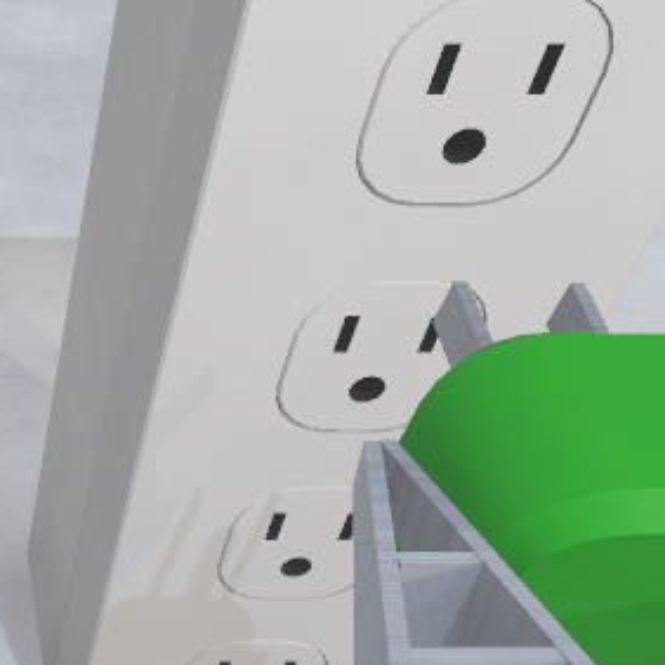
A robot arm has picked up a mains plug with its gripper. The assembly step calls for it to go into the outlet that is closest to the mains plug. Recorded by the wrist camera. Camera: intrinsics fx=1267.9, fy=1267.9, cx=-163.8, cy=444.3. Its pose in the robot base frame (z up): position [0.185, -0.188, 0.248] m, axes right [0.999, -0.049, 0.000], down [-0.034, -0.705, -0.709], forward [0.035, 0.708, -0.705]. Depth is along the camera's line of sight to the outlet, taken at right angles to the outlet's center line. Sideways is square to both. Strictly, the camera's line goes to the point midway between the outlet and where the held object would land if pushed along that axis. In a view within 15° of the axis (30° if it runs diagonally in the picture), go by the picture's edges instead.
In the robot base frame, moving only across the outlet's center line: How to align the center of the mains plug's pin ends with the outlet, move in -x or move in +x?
+x
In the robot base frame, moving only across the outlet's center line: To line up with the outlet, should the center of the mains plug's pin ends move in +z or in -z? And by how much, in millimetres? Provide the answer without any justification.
+z, 9.8 mm
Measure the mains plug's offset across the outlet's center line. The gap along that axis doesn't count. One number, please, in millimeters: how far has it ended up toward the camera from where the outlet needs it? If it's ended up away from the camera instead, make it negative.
-2.5 mm
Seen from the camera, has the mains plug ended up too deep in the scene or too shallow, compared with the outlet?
Too deep
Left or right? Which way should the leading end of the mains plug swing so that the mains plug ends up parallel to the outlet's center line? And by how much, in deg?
left, 4 degrees
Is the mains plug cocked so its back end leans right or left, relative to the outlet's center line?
left
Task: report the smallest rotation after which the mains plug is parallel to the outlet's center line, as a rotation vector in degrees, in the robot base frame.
[-5, 0, 1]
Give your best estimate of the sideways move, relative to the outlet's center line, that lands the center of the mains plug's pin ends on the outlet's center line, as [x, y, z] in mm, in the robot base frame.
[7.4, -0.4, 9.8]
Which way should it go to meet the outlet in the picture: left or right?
Right
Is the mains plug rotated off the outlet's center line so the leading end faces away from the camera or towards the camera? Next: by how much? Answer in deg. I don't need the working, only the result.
towards, 3 degrees
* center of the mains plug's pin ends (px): (488,333)
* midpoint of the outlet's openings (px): (480,106)
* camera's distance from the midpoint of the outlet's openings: 18.7 cm
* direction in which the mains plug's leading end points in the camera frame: [0.02, -0.77, 0.64]
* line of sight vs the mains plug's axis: 50 degrees
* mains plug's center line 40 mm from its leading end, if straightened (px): (644,612)
